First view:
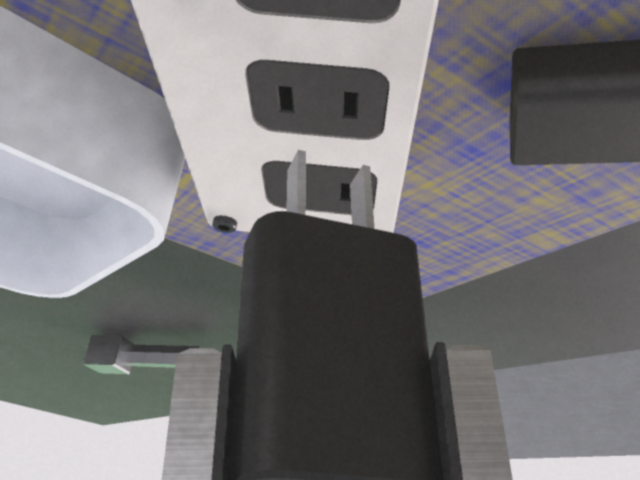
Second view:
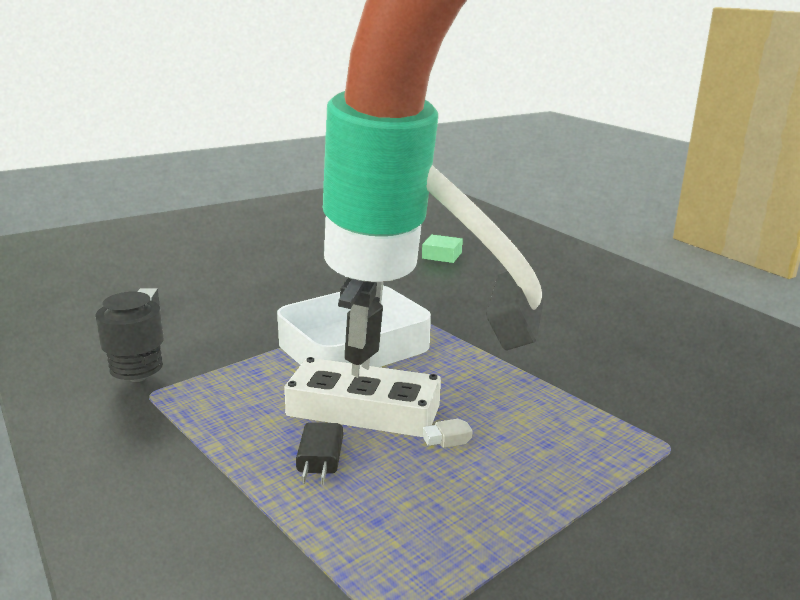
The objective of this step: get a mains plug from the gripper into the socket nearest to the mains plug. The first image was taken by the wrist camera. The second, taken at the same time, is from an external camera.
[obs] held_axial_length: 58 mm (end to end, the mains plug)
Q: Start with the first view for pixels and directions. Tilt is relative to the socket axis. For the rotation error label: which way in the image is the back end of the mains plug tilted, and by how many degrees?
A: Right, 7°
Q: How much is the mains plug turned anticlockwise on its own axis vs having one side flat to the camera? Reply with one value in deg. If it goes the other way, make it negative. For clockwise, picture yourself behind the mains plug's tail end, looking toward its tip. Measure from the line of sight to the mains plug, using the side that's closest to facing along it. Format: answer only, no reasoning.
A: -21
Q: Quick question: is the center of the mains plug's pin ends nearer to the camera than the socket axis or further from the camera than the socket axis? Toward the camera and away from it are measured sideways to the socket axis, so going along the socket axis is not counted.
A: further
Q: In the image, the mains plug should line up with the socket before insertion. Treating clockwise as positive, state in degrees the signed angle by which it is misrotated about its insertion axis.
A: +20°
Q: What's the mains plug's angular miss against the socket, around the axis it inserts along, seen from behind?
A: 20 degrees clockwise
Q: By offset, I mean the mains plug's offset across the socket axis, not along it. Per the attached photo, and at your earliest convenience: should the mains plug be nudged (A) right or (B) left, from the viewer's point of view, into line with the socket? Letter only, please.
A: B
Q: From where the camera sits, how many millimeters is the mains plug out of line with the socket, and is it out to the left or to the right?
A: 4 mm, to the right
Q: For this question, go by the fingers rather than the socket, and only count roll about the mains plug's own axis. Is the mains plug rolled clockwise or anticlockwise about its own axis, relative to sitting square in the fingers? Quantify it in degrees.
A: 20° clockwise
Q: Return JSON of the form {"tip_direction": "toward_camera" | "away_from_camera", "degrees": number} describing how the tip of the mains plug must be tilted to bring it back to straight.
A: {"tip_direction": "toward_camera", "degrees": 7}
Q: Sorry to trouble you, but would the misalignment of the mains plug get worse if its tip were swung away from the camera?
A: Yes
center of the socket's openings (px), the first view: (317, 102)
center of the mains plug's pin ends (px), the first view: (328, 166)
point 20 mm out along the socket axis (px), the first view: (303, 189)
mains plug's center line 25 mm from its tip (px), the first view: (331, 283)
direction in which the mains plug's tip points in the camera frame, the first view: [-0.01, -0.83, 0.56]
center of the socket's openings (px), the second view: (363, 385)
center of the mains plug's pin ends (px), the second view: (360, 372)
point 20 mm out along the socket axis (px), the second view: (363, 362)
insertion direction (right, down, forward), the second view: [-0.01, 0.91, 0.41]
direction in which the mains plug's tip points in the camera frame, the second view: [-0.09, 0.84, 0.54]
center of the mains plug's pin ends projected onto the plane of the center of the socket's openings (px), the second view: (360, 387)
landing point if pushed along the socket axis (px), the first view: (336, 110)
